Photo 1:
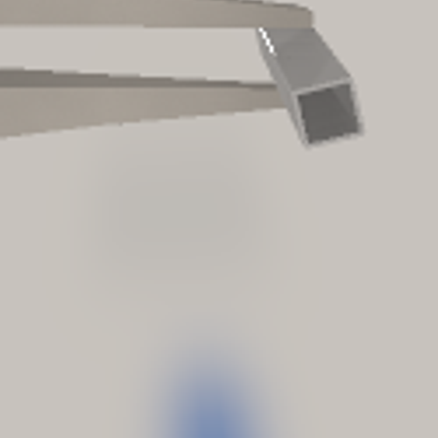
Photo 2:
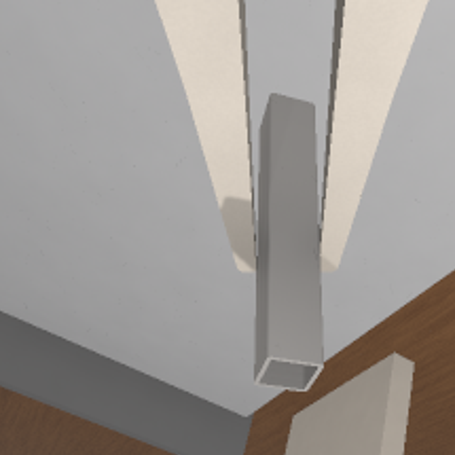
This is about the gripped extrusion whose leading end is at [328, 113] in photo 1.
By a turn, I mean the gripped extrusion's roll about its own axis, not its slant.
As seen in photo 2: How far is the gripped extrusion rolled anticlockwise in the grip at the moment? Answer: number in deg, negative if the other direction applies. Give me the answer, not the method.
-16
